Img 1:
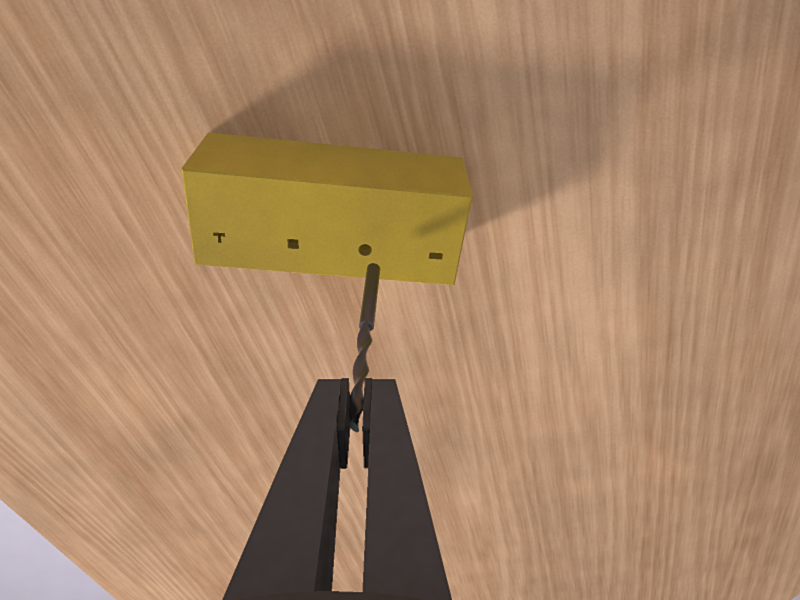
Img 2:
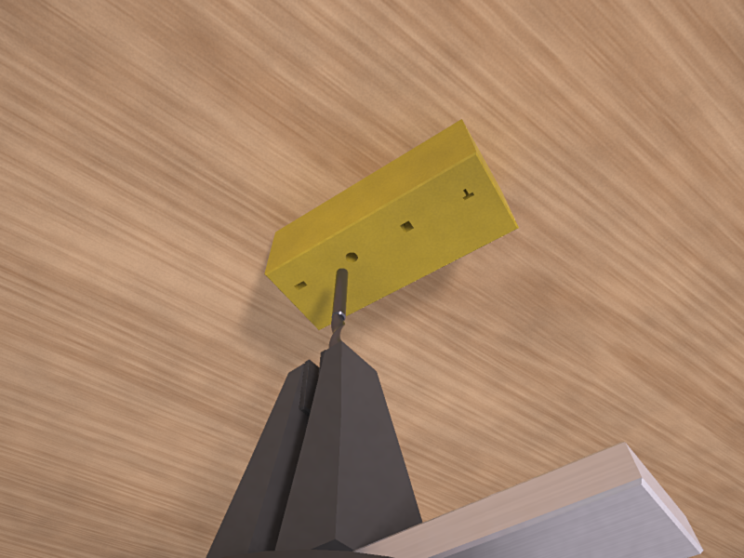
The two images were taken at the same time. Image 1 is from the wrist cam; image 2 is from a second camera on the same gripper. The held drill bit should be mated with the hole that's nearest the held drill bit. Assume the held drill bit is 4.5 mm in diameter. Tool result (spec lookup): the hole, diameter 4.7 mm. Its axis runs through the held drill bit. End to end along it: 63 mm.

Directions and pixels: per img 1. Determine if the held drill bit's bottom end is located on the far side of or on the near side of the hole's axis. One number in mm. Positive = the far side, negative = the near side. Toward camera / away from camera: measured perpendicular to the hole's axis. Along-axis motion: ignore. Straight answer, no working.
+1.2
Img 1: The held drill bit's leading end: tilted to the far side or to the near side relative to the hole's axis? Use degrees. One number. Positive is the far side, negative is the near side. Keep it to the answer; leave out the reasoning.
-4.6
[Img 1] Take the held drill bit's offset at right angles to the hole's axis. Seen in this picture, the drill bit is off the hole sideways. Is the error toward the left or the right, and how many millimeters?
Toward the right, 3.2 mm
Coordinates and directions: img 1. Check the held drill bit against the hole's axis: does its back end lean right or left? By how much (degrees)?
left, 2.7°
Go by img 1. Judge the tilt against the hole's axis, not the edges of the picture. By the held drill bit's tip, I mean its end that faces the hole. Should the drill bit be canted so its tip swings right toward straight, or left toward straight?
Left
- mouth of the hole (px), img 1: (365, 250)
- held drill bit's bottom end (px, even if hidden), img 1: (373, 267)
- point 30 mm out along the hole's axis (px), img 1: (361, 303)
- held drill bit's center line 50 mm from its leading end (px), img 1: (359, 386)
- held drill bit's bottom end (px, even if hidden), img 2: (342, 272)
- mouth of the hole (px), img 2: (351, 257)
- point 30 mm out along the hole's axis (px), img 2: (350, 308)
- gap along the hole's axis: 8.7 mm
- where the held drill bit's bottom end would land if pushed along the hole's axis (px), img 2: (343, 259)
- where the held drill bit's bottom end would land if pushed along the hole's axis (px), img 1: (374, 253)
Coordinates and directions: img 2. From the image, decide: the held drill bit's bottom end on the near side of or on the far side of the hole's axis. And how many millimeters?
far side, 1.0 mm
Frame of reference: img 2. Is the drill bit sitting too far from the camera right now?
Yes
